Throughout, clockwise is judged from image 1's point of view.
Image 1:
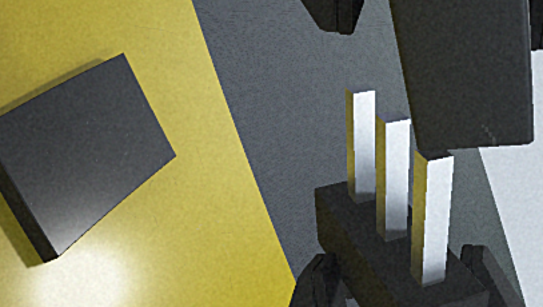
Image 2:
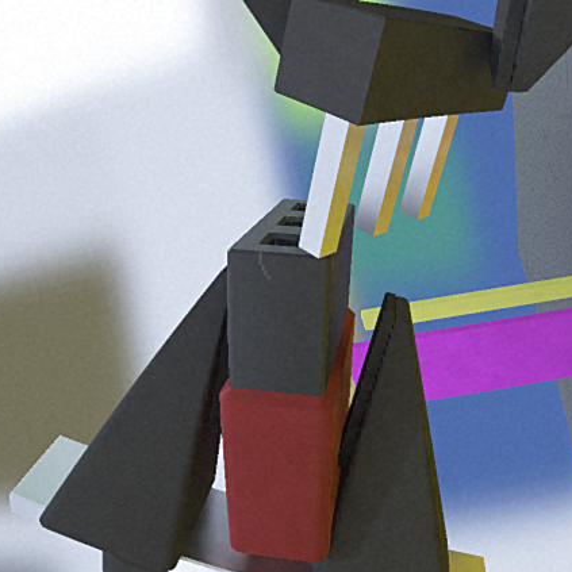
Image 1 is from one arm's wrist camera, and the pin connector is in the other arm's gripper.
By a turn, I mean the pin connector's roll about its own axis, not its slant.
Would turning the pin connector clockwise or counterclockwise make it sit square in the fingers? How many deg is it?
Clockwise, 33°

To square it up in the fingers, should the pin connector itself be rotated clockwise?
Yes
